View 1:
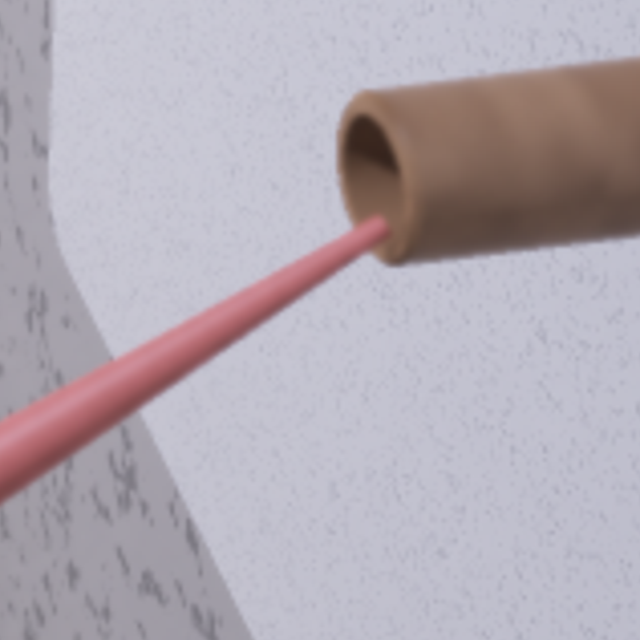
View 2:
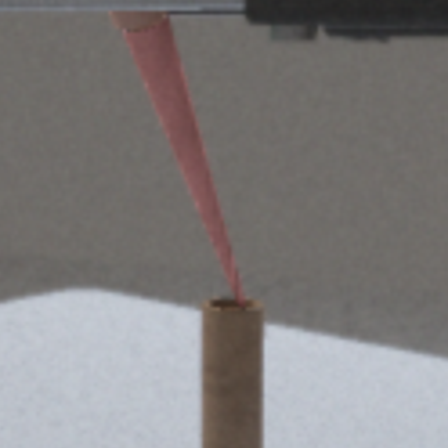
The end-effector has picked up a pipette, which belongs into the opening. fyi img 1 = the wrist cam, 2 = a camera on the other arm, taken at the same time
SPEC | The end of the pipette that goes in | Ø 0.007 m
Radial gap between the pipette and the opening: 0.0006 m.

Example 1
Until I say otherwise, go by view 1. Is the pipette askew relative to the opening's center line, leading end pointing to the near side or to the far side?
Near side
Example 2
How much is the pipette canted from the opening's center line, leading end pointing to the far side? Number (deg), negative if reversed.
-16
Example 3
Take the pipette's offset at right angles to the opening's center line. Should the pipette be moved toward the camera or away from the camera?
away from the camera
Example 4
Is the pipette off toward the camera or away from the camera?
toward the camera
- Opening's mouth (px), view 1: (372, 179)
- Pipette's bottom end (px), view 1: (385, 225)
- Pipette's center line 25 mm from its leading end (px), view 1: (29, 443)
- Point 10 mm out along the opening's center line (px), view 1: (209, 199)
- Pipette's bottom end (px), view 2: (242, 304)
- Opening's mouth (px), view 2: (232, 303)
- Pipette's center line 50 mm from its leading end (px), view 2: (149, 36)
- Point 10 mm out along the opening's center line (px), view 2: (232, 244)
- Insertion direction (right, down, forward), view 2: [-0.01, 0.97, 0.23]
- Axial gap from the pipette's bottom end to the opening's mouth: 0 mm
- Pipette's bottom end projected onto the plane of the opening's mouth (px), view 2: (242, 307)
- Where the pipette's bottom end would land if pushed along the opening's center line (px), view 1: (393, 224)
